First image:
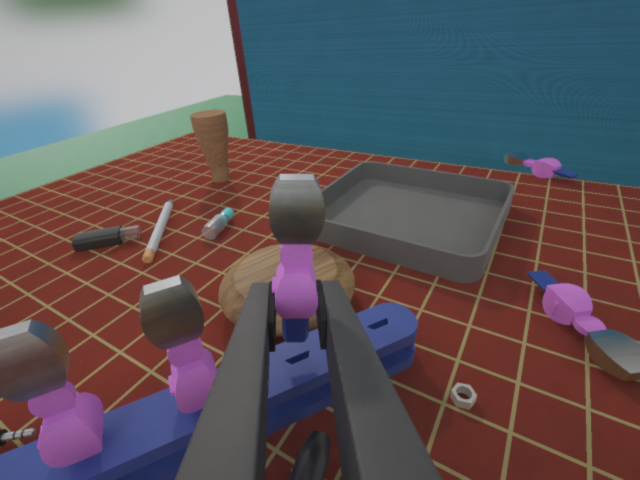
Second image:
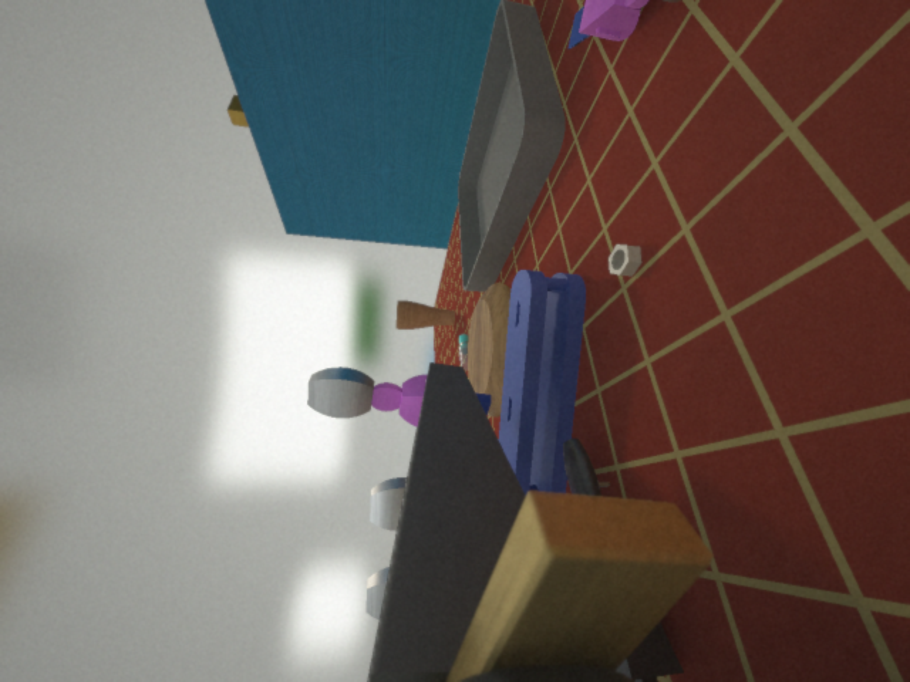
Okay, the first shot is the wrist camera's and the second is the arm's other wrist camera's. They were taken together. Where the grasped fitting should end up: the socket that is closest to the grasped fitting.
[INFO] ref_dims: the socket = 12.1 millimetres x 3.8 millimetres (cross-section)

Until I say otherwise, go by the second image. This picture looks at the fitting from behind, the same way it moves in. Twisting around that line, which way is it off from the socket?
Clockwise.
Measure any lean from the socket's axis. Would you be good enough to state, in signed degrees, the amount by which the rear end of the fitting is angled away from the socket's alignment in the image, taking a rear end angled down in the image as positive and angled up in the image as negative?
-5°
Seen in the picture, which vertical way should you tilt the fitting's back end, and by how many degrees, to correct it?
Down, 5°
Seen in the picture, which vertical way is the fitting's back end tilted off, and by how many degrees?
Up, 5°
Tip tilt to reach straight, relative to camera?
3° toward the camera.
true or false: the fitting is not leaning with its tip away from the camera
false
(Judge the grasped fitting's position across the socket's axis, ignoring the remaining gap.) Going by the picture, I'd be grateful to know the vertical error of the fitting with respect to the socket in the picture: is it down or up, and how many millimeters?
Up, 1.1 mm
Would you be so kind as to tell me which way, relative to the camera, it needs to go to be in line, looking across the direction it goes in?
Toward the camera
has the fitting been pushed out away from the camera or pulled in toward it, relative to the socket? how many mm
pushed out away from the camera, 2.1 mm
